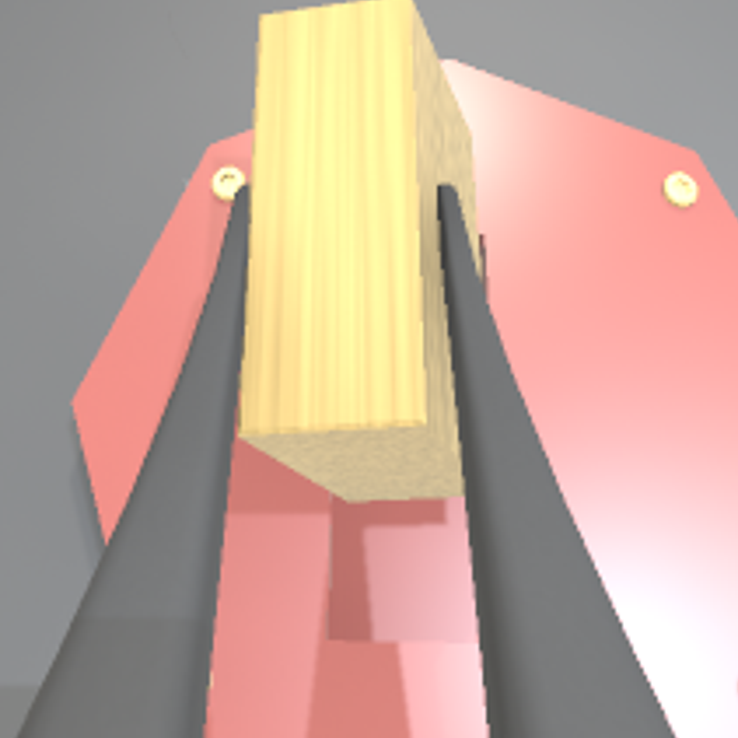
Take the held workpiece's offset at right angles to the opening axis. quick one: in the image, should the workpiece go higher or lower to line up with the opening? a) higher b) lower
b
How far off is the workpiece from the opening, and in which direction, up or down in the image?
14.4 mm up
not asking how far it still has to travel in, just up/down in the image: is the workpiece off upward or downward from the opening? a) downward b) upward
b
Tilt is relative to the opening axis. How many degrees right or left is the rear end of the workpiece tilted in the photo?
15° left.
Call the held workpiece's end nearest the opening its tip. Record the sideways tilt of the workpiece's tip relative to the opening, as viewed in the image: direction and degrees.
Right, 15°
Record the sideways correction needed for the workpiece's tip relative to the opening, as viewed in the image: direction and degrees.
Left, 15°
